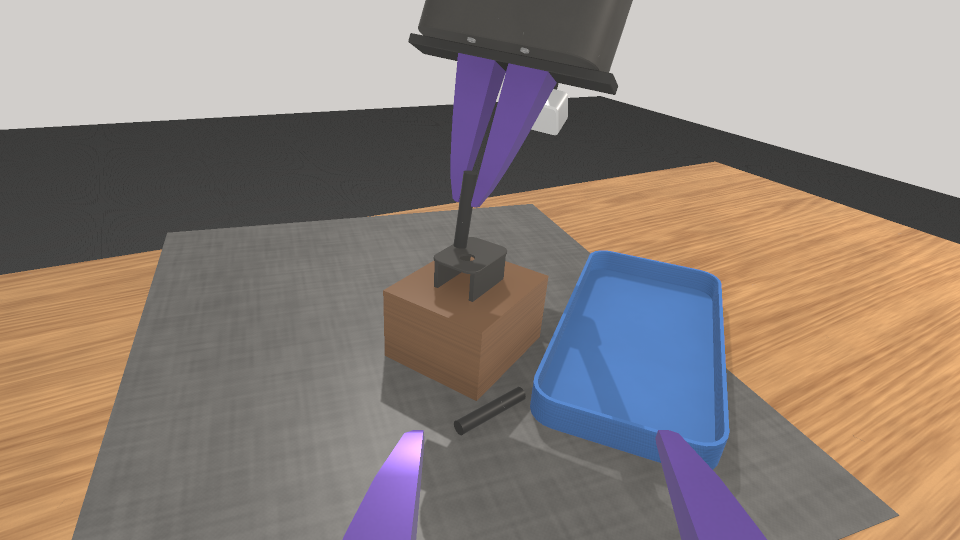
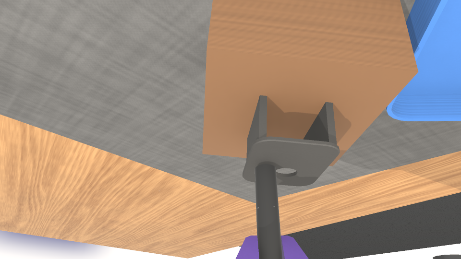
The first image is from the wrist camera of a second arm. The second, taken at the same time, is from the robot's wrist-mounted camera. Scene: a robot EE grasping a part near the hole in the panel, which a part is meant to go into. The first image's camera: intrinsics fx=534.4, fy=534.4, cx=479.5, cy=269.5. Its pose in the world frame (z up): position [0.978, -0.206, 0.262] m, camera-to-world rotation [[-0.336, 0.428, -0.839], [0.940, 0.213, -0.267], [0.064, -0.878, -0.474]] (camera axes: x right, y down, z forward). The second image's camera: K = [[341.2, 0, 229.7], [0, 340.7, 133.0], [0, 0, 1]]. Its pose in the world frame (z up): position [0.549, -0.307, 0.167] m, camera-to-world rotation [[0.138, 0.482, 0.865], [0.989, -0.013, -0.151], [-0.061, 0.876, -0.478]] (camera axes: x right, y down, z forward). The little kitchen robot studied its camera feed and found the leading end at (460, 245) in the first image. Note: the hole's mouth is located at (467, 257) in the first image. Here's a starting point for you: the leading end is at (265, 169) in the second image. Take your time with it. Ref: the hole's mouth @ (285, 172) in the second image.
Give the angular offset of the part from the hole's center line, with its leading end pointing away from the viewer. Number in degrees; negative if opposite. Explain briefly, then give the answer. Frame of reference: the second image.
Leading end at (265, 169)
30 mm back along its center line: (269, 240)
If it were straight, that would be at (264, 242)
The difference has a component of 1.2 px toward the viewer
At about 0.55 px/mm, that's 1.2 / 0.55 = 2.2 mm
Its tail end leans asin(2.2 / 30) = 4° that way, so its leading end points away from the viewer
Final answer: 4

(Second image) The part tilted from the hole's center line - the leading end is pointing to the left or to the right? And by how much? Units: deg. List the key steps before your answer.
Leading end at (265, 169)
30 mm back along its center line: (269, 240)
If it were straight, that would be at (264, 242)
The difference has a component of 5.0 px to the right
At about 2.67 px/mm, that's 5.0 / 2.67 = 1.9 mm
Its tail end leans asin(1.9 / 30) = 4° that way, so its leading end points to the left
Final answer: 4° left

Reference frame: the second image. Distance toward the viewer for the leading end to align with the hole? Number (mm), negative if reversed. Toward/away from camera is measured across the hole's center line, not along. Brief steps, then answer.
The second image: leading end at (265, 169), hole at (285, 172)
The first image: leading end at (460, 245), hole at (467, 257)
Let g be the gap along the axis, d the offset away from the second image's camera, and s the offset to the right in the second image
s ≈ -8.8 mm
In the second image it looks -1.5 mm out along the axis: 0.93 g + 0.38 d + 0.01 s = -1.5
In the first image it looks 7.2 mm out along the axis: 0.89 g - 0.43 d - 0.16 s = 7.2
Solving: g = 2.2 mm, d = -9.0 mm
Final answer: -9.0

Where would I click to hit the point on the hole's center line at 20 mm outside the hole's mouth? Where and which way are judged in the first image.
(468, 228)

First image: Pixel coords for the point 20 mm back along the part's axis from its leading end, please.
(464, 217)

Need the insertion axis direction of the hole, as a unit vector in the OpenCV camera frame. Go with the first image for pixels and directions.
[-0.06, 0.88, 0.47]

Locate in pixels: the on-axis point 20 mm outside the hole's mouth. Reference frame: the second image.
(286, 217)

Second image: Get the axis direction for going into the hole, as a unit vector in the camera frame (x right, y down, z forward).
[0.06, -0.88, 0.48]

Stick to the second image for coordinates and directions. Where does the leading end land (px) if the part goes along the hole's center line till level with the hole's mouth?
(265, 164)

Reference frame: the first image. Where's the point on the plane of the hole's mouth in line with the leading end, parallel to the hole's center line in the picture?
(459, 248)
